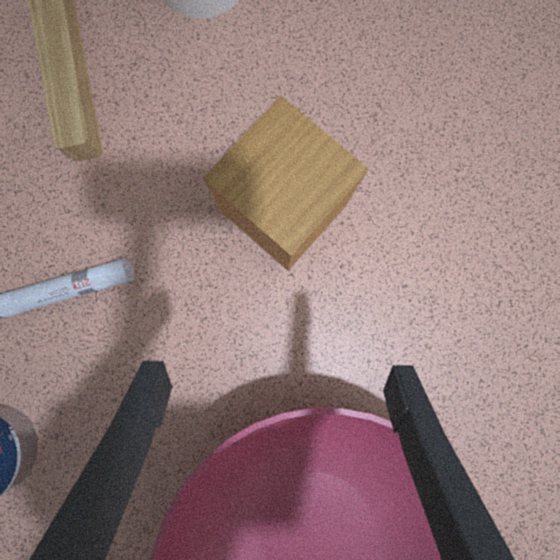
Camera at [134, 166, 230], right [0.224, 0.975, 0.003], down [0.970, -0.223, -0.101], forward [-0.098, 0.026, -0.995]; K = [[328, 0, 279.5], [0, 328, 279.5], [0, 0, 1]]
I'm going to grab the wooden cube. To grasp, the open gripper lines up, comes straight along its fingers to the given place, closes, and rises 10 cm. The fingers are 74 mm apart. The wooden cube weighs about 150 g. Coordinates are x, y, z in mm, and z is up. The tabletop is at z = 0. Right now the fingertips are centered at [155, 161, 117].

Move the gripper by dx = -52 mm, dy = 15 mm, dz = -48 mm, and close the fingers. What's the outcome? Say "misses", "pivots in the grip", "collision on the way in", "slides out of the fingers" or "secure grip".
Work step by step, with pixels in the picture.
Open fingertips: [210, 246] and [357, 249]
Their height above the table: 69 mm
Way in: clear.
Between the pads: nothing. They close 3 mm short of it.
Answer: misses

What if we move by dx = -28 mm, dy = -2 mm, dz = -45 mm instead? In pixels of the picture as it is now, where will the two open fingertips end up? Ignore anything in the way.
[184, 301] and [337, 303]

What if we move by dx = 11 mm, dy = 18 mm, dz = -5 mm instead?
[228, 391] and [438, 395]

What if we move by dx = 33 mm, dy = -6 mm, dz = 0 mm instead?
[169, 479] and [394, 483]

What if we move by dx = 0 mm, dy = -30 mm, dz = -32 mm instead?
[124, 376] and [295, 379]
